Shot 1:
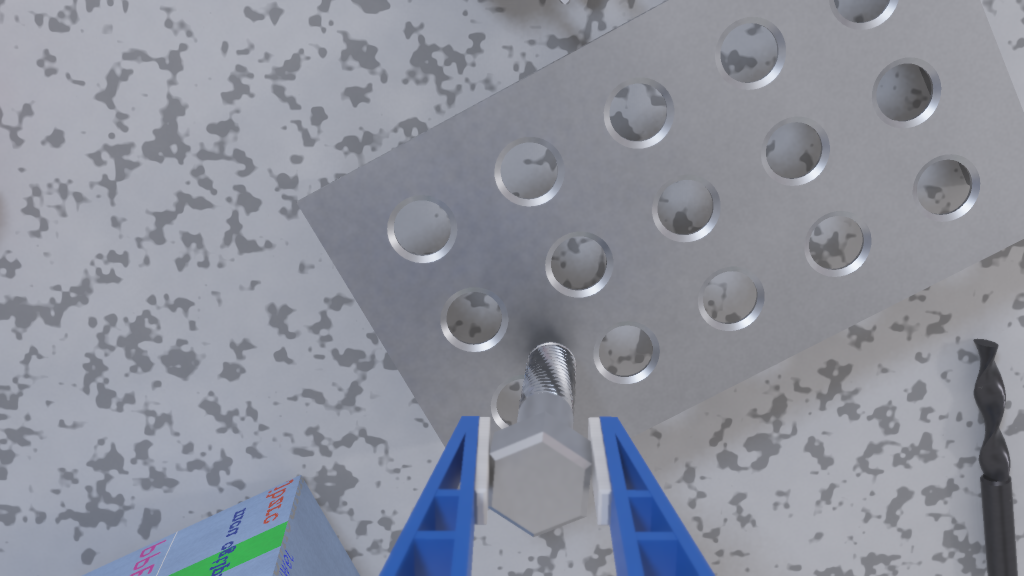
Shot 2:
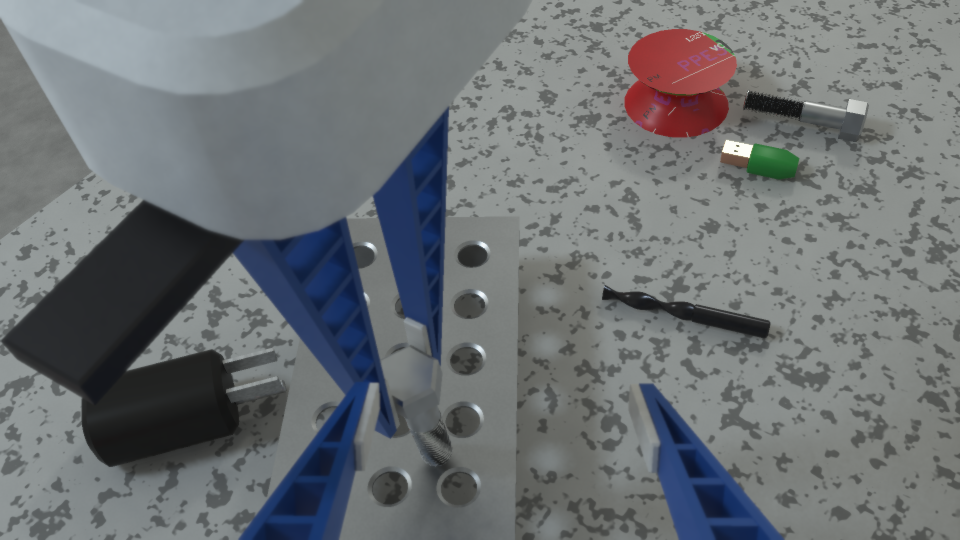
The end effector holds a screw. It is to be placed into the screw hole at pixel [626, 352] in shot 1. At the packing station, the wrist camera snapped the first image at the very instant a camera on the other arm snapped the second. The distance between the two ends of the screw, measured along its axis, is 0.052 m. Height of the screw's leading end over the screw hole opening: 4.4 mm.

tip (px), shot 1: [551, 364]
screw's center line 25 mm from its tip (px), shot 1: [545, 416]
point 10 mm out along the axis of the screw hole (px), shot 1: [634, 370]
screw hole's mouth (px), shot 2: [462, 419]
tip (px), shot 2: [436, 451]
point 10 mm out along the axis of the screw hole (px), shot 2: [460, 402]
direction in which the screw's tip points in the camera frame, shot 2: [0.11, 0.55, 0.83]
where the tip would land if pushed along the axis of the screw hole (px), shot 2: [438, 458]
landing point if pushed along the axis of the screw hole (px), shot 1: [549, 356]
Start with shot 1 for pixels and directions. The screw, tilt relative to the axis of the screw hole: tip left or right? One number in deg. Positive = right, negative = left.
+7
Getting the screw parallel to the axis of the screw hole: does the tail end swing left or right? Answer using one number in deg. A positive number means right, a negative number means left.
+7
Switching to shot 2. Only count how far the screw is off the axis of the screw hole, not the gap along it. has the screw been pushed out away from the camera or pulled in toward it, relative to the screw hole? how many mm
pulled in toward the camera, 12.3 mm
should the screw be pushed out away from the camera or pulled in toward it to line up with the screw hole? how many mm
pushed out away from the camera, 12.3 mm
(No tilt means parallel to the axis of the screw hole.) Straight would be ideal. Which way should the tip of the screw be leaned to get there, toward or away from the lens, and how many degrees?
Toward the lens, 6°
